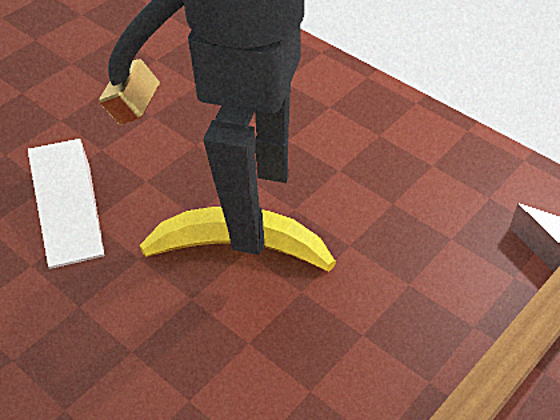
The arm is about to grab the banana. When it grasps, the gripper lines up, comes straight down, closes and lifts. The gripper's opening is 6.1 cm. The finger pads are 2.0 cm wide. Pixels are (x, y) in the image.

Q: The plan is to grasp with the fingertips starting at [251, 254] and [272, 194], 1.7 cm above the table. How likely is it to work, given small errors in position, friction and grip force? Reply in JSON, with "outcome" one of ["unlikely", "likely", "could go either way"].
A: {"outcome": "could go either way"}
